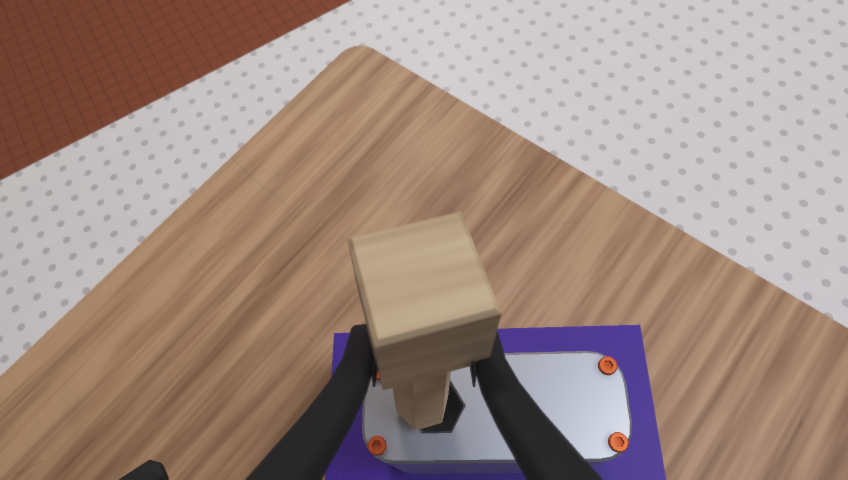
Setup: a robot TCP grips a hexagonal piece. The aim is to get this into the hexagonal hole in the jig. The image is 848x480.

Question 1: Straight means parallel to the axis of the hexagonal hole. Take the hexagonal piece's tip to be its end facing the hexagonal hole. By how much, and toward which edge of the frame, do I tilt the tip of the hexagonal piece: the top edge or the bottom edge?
7° toward the top edge
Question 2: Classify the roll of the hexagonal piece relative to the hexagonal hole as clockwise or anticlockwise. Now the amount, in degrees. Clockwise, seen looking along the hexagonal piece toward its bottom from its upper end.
16 deg anticlockwise
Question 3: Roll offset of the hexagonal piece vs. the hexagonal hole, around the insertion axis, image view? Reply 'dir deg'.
ccw 16
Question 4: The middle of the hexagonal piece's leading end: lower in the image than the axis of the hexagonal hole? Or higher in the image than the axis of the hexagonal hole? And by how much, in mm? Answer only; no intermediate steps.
0.6 mm higher
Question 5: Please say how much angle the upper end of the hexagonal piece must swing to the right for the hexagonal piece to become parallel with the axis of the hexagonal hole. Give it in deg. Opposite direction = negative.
-5
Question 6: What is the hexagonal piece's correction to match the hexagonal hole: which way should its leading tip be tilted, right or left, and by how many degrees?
Right, 5 degrees
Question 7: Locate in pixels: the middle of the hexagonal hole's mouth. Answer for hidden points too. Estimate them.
[435, 406]
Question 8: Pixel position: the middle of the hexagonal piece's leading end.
[422, 403]
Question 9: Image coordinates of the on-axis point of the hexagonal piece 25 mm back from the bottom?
[422, 378]
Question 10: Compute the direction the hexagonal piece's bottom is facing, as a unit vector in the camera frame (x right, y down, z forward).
[0.00, 0.53, 0.85]
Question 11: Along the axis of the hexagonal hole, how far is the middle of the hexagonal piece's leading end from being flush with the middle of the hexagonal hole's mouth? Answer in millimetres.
Hard to tell when looking along the axis: about 0 to 6 mm. A side view would help.
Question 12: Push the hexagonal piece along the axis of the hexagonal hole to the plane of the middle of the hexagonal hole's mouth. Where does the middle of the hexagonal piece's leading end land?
[422, 404]
